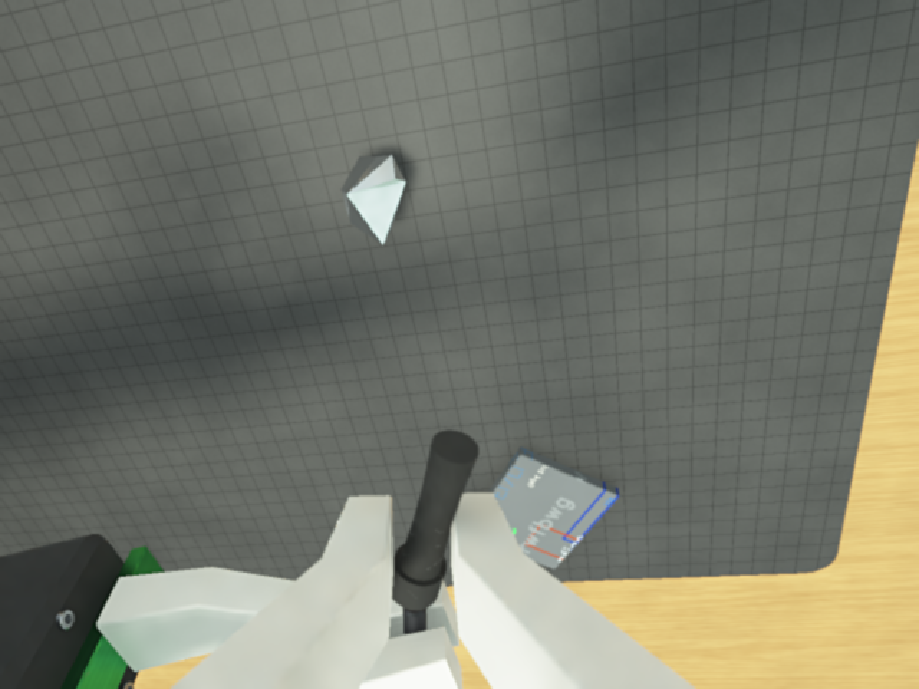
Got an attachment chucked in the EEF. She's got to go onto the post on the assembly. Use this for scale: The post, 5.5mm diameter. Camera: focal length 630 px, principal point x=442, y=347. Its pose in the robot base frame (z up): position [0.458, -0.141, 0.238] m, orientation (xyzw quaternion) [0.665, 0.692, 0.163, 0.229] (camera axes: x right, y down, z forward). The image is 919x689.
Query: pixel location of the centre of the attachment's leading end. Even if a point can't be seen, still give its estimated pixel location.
x=412, y=587
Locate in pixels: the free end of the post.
x=414, y=605
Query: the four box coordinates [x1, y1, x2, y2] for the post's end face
[405, 597, 424, 613]
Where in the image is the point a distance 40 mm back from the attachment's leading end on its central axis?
x=455, y=447
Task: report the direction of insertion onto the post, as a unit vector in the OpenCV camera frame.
[0.00, 0.87, 0.49]
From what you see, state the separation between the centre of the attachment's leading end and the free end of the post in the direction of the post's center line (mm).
13 mm
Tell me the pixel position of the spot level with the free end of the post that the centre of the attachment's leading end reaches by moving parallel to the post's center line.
x=414, y=627
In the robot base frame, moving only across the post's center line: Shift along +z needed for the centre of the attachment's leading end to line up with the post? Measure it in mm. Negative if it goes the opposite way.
-6
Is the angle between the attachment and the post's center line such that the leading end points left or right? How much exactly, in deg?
Left, 12 degrees
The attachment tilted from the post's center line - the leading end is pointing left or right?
Left
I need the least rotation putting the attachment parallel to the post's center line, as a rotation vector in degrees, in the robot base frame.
[-1, -2, 12]
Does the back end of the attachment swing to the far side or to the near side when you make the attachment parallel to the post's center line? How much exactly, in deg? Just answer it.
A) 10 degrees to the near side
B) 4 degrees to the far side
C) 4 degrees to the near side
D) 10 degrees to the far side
B
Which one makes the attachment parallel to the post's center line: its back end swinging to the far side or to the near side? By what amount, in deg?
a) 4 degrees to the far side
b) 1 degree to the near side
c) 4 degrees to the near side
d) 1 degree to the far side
a
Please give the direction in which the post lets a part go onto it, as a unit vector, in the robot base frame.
[1.00, 0.01, 0.05]
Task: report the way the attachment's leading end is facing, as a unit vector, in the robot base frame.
[0.98, -0.20, 0.01]
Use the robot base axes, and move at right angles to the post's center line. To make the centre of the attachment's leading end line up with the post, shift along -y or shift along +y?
-y
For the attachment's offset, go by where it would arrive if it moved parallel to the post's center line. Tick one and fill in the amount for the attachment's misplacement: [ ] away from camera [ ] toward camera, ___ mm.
Toward camera, 6 mm
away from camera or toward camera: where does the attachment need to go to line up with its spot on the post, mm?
away from camera, 6 mm
